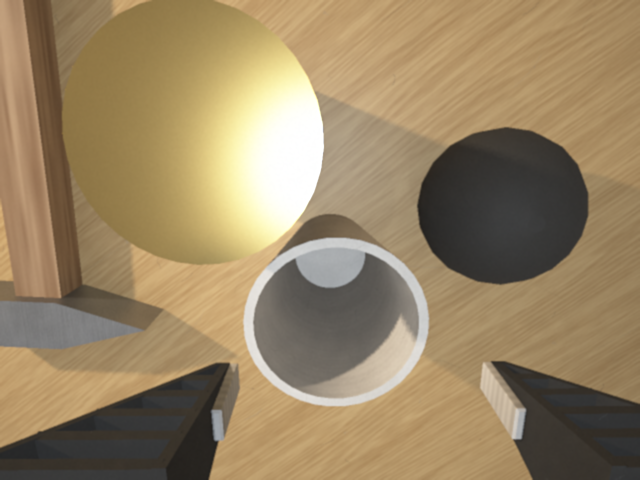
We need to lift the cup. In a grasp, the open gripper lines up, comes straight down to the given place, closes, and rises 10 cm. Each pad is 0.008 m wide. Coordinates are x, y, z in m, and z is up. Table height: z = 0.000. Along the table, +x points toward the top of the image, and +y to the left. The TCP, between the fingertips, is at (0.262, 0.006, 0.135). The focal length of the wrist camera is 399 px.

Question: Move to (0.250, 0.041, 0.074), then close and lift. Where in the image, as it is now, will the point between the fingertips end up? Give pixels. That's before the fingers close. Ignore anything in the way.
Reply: (262, 315)

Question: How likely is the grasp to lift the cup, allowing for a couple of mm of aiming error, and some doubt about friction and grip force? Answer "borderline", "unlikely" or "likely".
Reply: likely
